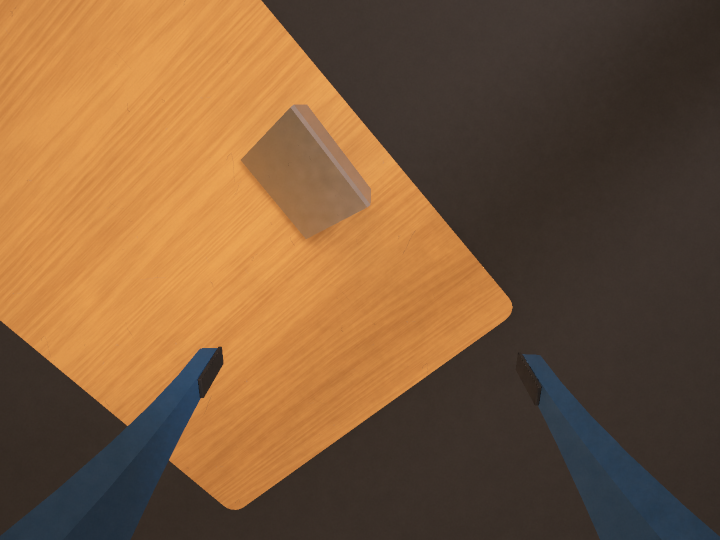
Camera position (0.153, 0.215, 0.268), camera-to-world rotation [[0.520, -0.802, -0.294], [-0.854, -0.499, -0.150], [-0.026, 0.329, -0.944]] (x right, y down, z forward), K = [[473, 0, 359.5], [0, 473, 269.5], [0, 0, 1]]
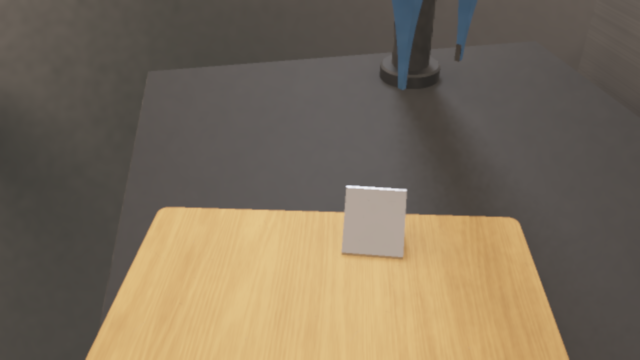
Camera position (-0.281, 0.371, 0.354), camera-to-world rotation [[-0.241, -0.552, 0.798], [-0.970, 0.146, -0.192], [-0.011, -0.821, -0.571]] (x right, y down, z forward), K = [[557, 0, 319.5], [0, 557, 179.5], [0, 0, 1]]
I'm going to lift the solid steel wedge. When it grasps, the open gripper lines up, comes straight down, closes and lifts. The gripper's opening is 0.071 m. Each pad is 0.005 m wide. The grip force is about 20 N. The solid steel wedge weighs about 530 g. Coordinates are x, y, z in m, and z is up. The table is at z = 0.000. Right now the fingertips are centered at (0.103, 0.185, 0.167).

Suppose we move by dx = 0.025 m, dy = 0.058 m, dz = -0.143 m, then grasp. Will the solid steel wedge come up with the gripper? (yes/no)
no

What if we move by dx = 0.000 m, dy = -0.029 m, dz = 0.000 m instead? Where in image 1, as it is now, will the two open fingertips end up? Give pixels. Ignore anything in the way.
(325, 408) and (609, 415)

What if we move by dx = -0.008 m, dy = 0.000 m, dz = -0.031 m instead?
(241, 325) and (471, 329)

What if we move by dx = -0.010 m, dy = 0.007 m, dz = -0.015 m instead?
(202, 343) and (459, 348)

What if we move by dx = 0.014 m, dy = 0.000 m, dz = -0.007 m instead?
(256, 297) and (544, 302)
